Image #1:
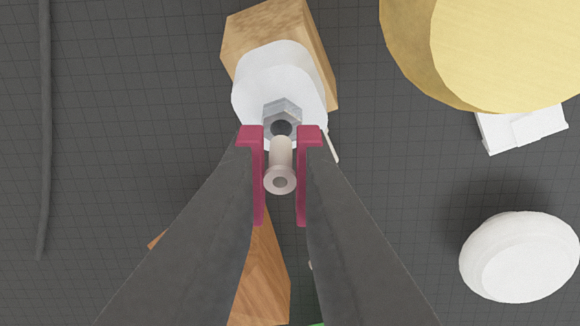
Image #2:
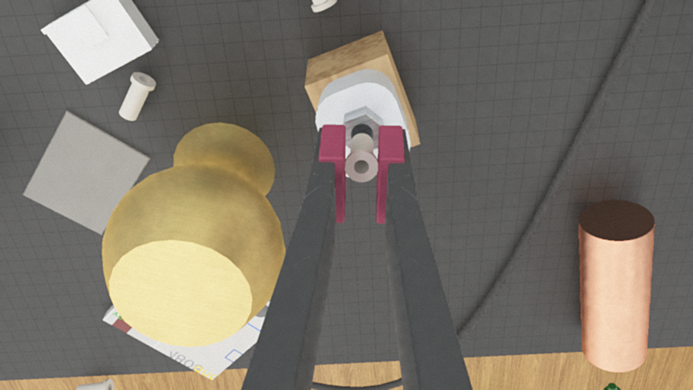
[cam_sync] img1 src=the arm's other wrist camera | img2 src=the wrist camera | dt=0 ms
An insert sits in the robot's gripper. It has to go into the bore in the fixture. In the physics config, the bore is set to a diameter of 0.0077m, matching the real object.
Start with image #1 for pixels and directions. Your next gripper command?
It's lined up and straight, so slide it straight in.
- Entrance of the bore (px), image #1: (281, 128)
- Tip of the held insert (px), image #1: (280, 144)
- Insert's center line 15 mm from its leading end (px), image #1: (280, 174)
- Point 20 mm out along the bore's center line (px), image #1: (280, 166)
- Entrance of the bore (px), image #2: (362, 134)
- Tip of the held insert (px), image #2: (361, 144)
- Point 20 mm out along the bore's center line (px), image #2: (361, 157)
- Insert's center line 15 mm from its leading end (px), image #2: (361, 162)
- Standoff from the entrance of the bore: 0.0088 m
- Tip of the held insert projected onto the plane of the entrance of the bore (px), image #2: (362, 134)
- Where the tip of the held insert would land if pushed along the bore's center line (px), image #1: (281, 128)
